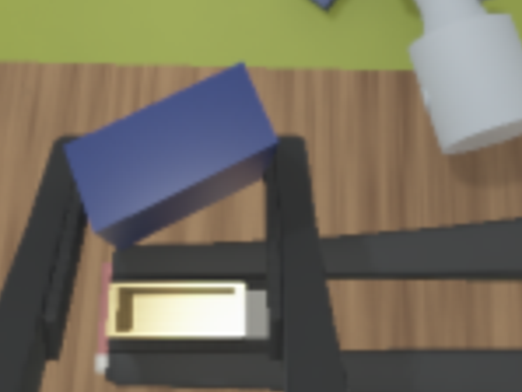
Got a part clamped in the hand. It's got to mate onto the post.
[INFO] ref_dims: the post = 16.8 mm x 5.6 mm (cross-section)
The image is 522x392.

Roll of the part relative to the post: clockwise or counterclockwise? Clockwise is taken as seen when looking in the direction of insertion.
counterclockwise
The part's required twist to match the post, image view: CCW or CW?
CW
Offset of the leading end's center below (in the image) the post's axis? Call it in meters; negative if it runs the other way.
-0.014
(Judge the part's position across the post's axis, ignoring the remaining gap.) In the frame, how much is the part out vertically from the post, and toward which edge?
14 mm, toward the top edge
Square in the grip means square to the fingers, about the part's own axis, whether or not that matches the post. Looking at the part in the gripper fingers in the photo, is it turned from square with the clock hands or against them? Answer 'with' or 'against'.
against
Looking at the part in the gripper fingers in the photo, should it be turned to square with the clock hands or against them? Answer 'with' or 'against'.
with
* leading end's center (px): (180, 180)
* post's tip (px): (176, 309)
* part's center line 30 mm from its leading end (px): (172, 148)
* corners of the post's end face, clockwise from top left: (109, 284), (244, 283), (244, 335), (106, 336)
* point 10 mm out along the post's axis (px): (171, 306)
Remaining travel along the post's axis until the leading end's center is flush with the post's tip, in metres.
Hard to tell when looking along the axis: probably 0.000 to 0.006 m. A side view would help.
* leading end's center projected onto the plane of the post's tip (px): (181, 183)
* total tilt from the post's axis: 2.6°
